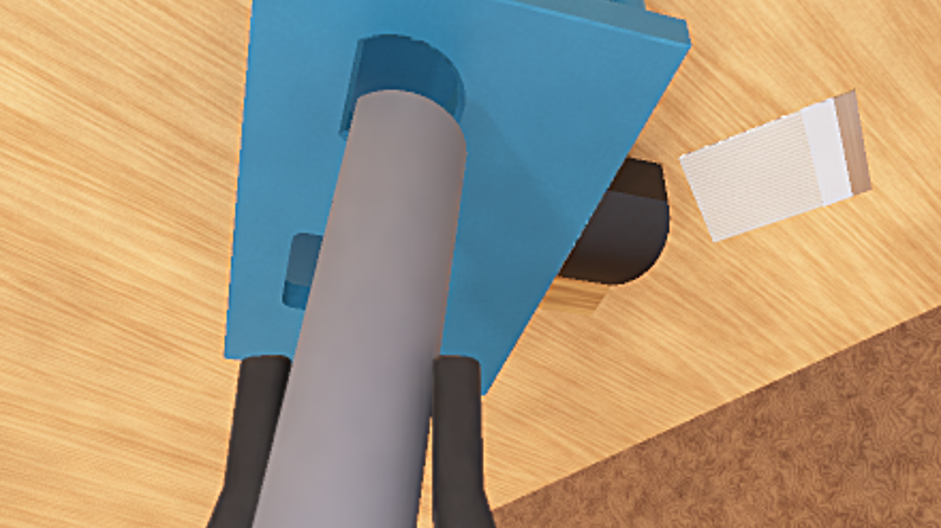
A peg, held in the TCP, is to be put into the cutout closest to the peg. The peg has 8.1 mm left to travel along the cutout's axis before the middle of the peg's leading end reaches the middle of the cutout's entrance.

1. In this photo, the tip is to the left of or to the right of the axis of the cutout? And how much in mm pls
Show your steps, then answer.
Tip at [400, 144], cutout at [392, 100]
Gap along the axis ≈ 8.1 mm
Pushed straight in, it lands at [401, 107]
Its miss has a component of 9.8 px to the right
Scale that way ≈ 6.49 px/mm
Offset = 9.8 / 6.49 = 1.5 mm
=> right, 1.5 mm

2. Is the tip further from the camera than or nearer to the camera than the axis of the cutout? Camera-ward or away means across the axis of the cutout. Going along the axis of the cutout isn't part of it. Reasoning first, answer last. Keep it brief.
Tip at [400, 144], cutout at [392, 100]
Gap along the axis ≈ 8.1 mm
Pushed straight in, it lands at [401, 107]
Its miss has a component of 6.6 px further from the camera
Scale that way ≈ 5.36 px/mm
Offset = 6.6 / 5.36 = 1.2 mm
=> further

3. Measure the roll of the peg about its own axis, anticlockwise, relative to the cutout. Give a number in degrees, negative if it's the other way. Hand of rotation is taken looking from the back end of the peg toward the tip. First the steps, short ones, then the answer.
Across its tip, its midline runs from [355, 140] to [446, 147]
Matched to the cutout, that would run from [356, 131] to [444, 156]
So it's rolled about 15° anticlockwise
=> 15

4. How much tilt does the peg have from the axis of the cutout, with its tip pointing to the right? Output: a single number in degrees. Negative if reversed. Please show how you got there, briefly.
Tip at [400, 144]
50 mm back along its center line: [346, 422]
If it were straight, that would be at [391, 432]
The difference has a component of 45.7 px to the left
At about 8.3 px/mm, that's 45.7 / 8.3 = 5.5 mm
Its back end leans asin(5.5 / 50) = 6° that way, so its tip points to the right
=> 6

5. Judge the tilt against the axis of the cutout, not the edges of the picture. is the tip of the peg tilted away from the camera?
yes

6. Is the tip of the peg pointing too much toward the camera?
No

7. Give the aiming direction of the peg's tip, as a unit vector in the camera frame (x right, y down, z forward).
[0.11, -0.85, 0.52]

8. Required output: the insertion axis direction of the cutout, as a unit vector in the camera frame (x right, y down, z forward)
[0.00, -0.87, 0.49]
